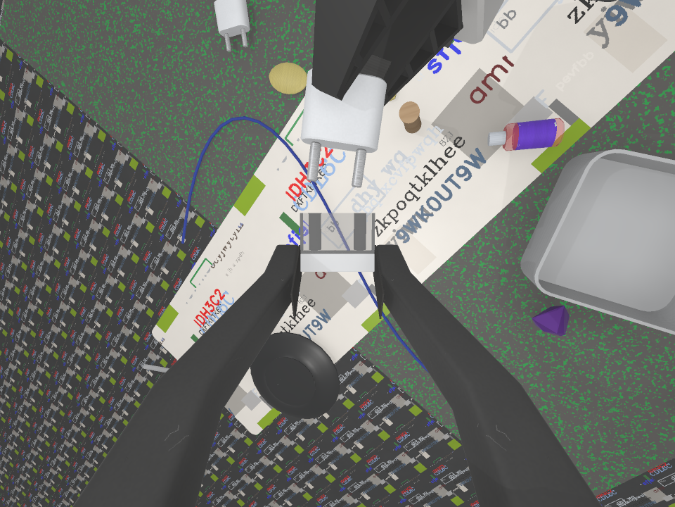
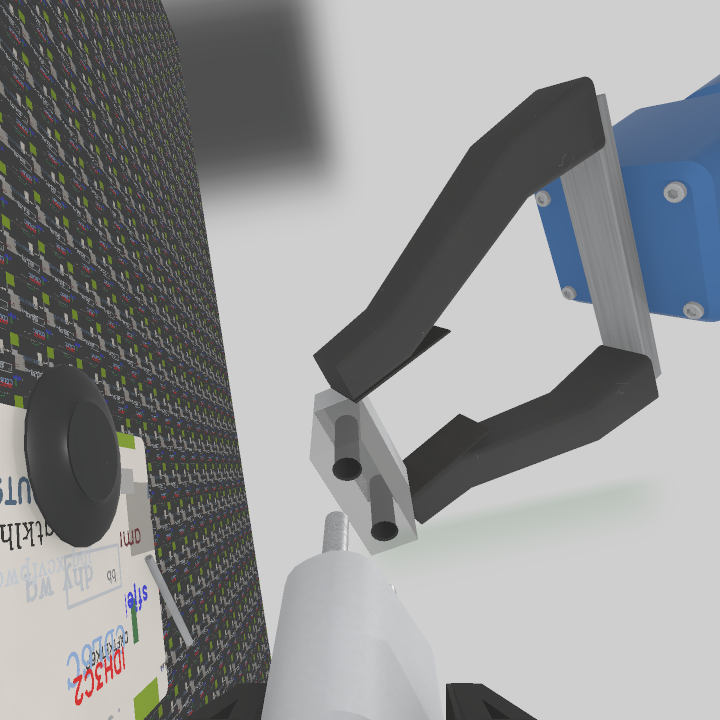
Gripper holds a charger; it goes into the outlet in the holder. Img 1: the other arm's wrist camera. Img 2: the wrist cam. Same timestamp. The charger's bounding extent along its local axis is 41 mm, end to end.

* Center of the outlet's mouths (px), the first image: (337, 212)
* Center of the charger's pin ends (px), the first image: (334, 184)
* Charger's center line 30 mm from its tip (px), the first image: (343, 108)
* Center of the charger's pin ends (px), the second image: (361, 555)
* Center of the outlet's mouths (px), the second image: (366, 501)
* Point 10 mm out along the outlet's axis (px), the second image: (368, 539)
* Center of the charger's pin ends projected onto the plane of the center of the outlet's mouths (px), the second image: (359, 509)
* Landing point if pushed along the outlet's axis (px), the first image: (334, 212)
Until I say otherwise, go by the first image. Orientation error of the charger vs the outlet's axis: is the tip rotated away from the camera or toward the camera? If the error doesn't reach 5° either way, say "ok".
ok
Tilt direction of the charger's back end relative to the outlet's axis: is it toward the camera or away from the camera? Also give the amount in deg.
Toward, 2°
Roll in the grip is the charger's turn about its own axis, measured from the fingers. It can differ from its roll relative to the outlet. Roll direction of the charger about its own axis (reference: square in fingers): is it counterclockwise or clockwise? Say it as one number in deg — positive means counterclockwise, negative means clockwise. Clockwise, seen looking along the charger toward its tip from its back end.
28
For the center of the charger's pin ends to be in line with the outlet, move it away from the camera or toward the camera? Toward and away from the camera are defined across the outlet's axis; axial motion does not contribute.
Toward
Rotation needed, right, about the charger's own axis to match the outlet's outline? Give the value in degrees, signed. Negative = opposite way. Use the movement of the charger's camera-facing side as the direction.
-4
